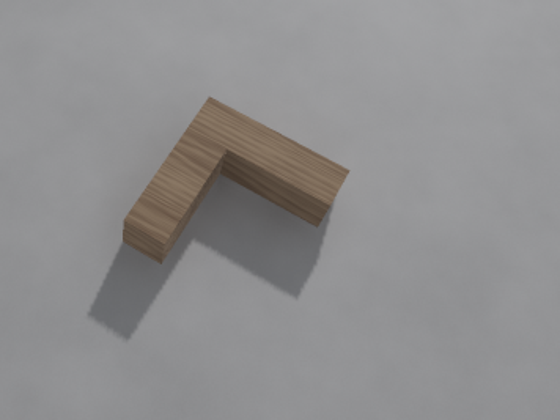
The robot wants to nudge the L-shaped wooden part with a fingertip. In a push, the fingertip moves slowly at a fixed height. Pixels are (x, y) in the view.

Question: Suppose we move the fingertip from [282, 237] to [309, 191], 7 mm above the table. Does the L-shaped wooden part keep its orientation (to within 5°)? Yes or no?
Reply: No
